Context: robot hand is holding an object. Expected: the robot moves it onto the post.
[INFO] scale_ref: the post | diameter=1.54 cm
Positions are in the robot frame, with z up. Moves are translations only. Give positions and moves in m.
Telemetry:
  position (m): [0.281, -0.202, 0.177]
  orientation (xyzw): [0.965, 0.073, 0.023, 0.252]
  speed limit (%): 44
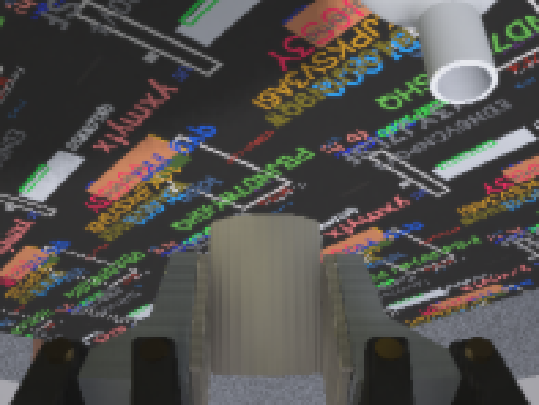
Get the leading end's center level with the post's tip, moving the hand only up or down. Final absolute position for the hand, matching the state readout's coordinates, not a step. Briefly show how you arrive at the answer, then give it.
Now at [0.281, -0.202, 0.177]
Move by [0.000, 0.000, -0.031]
x: 0.281 + 0.000 = 0.281
y: -0.202 + 0.000 = -0.202
z: 0.177 - 0.031 = 0.146
So: [0.281, -0.202, 0.146]
